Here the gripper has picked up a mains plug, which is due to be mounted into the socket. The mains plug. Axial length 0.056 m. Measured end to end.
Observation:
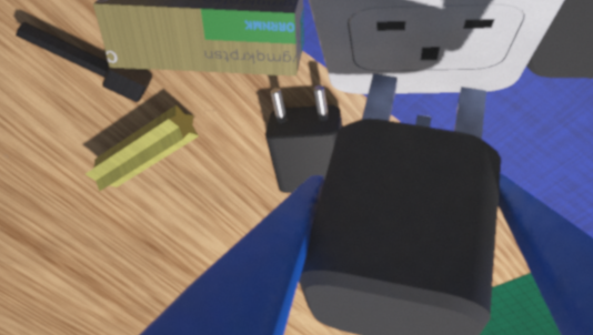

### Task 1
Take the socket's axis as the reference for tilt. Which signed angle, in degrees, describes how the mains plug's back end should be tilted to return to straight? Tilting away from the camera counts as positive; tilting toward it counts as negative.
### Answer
+17°
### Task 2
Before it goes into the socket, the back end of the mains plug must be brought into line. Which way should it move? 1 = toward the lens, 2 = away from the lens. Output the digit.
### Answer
2
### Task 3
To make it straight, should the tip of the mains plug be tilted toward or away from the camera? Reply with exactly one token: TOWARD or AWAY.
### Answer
TOWARD
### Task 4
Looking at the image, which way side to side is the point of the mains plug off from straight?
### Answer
Right
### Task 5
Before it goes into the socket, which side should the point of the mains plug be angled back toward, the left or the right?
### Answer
It should be angled back toward the left.
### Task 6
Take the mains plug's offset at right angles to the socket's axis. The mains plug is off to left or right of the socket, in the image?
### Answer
Left
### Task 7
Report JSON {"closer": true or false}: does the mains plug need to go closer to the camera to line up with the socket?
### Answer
{"closer": true}
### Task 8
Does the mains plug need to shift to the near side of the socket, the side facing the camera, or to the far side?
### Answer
near
